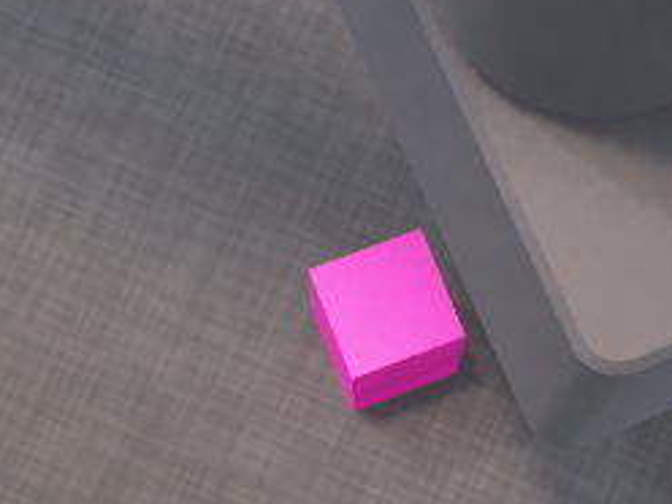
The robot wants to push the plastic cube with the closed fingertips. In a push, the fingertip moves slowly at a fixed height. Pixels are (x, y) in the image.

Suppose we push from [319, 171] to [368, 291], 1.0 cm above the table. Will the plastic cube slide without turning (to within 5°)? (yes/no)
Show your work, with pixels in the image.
In the image, it goes mostly down.
The center of mass is at [385, 324]. Projected to the push's height, it's at [385, 330].
The push's line passes through the center of mass.
Pushing down, through the center of mass, slides it with almost no turn.
Answer: yes
